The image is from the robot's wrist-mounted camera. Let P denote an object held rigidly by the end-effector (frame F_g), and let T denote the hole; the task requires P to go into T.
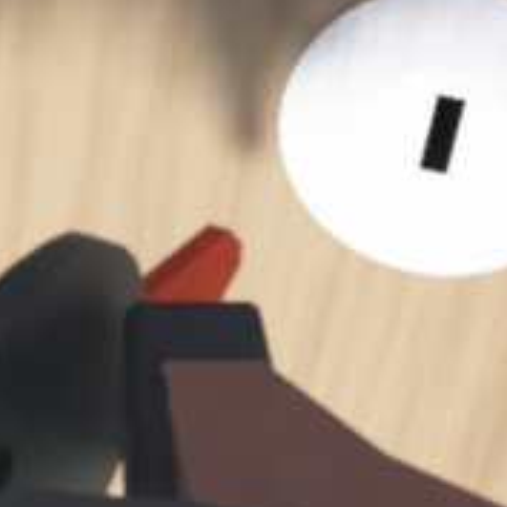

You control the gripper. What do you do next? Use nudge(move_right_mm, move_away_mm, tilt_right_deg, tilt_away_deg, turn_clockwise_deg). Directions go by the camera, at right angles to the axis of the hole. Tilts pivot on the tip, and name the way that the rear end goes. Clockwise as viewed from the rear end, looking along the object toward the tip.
nudge(18.0, -11.3, 20, 3, 7)
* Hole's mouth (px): (442, 134)
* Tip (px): (231, 251)
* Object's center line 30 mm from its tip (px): (61, 395)
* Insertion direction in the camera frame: [0.24, -0.37, 0.90]
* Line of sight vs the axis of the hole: 26°
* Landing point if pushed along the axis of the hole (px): (240, 211)
